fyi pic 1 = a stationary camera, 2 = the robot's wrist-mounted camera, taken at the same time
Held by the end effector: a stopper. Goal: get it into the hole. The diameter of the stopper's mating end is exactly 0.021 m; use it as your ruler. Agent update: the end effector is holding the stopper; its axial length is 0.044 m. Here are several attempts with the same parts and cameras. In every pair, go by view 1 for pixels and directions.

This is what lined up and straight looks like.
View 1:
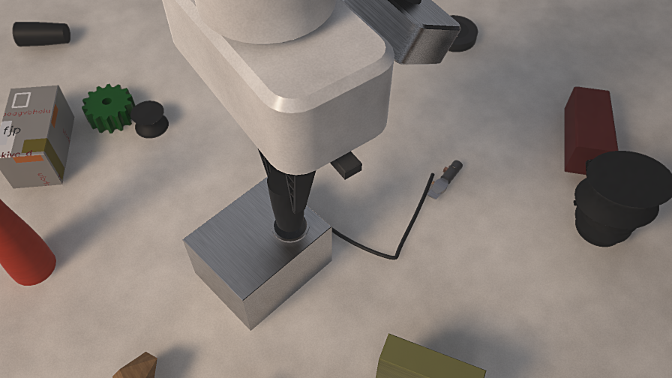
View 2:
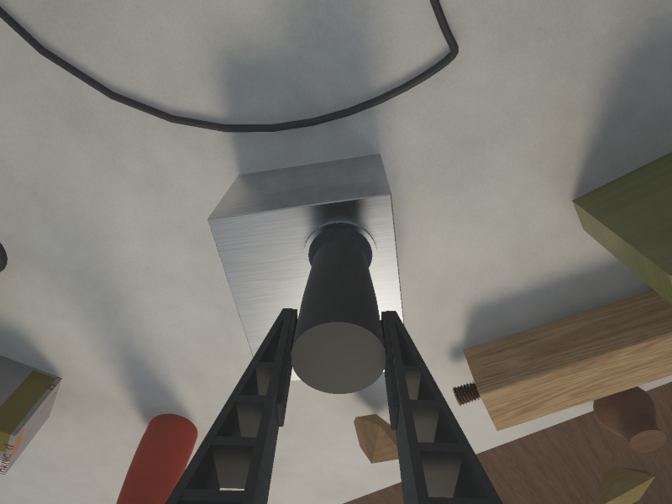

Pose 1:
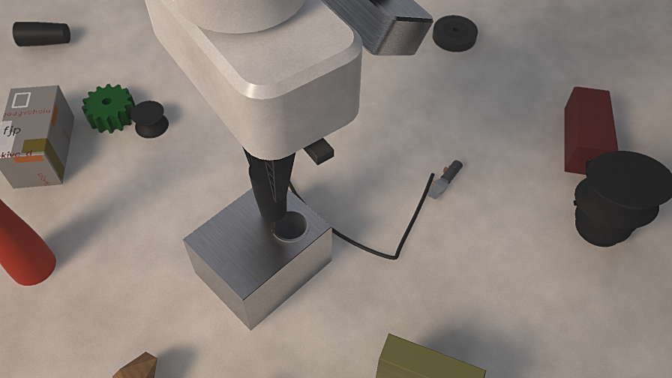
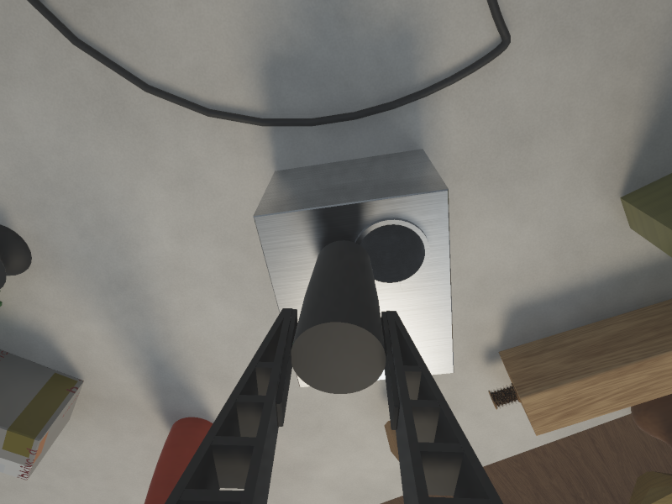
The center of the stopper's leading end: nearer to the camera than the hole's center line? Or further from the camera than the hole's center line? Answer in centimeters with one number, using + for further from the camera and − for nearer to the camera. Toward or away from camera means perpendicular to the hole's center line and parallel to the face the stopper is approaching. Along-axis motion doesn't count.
1.22
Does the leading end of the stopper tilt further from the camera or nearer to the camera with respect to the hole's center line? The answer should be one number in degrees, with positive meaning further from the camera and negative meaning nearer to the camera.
-1

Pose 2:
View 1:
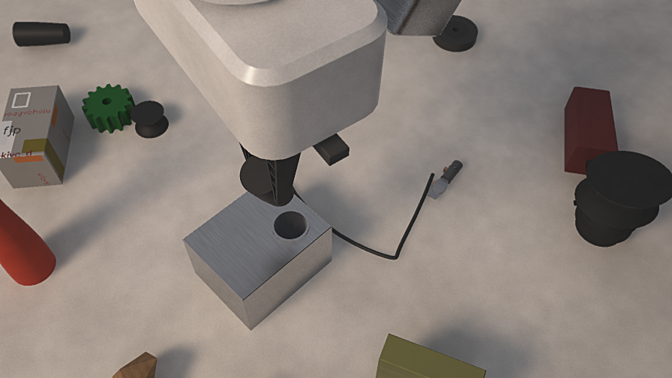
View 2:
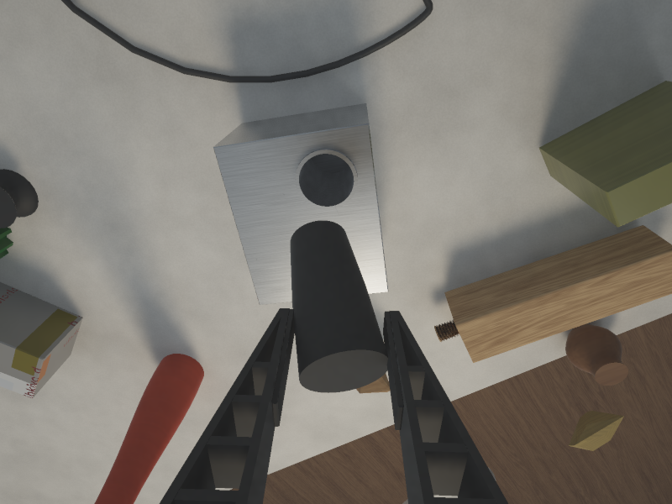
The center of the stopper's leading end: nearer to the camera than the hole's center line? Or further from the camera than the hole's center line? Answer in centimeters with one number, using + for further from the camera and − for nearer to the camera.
-0.26
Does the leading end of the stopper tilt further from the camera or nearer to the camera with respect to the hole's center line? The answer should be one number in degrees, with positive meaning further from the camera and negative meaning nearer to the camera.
21

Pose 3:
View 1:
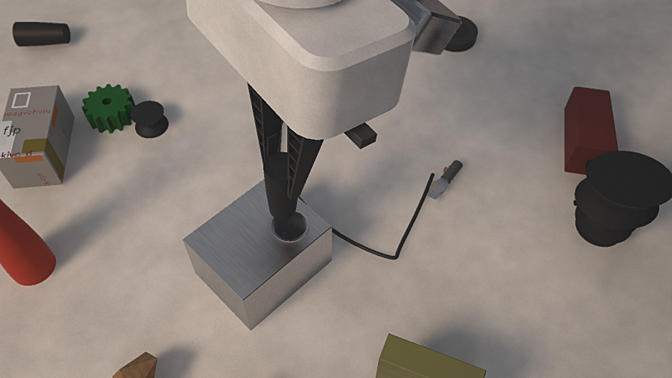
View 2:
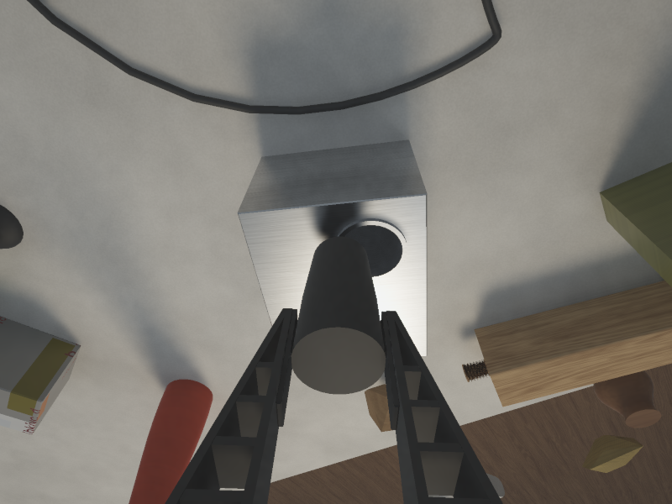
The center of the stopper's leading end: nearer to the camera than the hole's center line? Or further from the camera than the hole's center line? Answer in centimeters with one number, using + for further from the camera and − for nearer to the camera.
0.94
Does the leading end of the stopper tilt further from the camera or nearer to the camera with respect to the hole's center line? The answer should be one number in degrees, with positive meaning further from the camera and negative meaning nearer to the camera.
-2

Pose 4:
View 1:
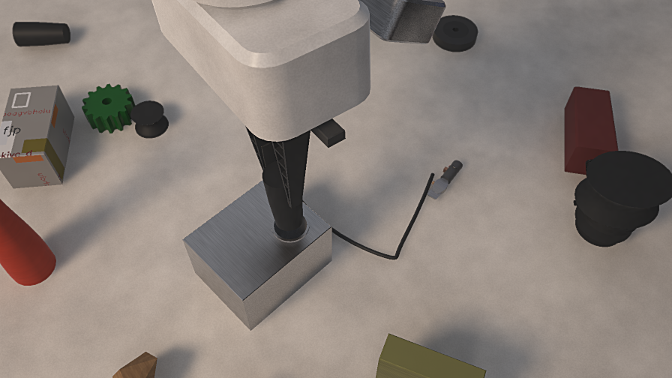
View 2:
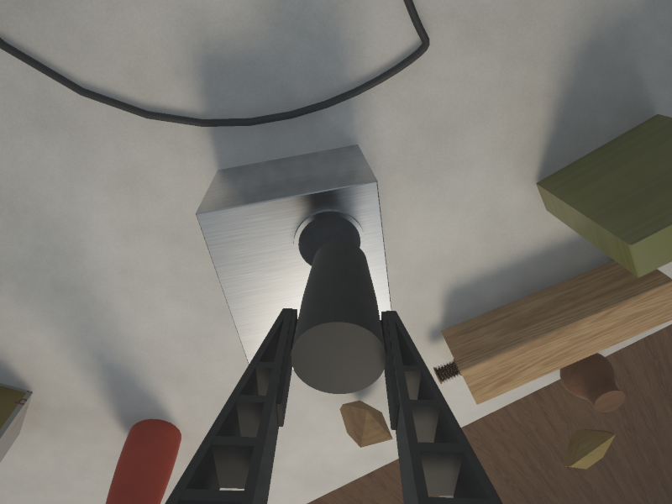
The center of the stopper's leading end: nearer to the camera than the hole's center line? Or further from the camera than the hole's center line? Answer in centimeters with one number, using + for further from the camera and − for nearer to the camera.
-0.31
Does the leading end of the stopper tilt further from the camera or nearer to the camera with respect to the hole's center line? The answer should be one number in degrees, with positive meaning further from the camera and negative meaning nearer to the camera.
-6

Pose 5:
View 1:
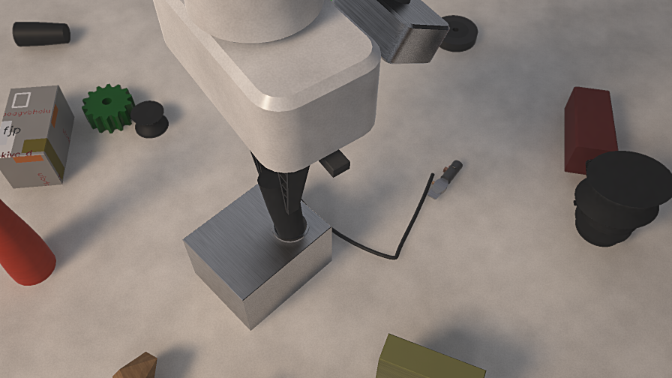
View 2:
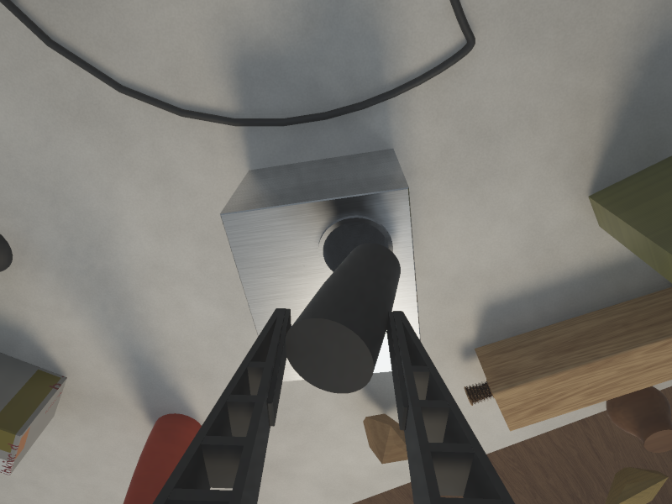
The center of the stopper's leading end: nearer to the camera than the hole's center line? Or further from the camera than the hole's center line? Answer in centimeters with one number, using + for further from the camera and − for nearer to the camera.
-0.64
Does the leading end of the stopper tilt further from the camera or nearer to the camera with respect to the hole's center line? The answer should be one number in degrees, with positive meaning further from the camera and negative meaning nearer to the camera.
-16
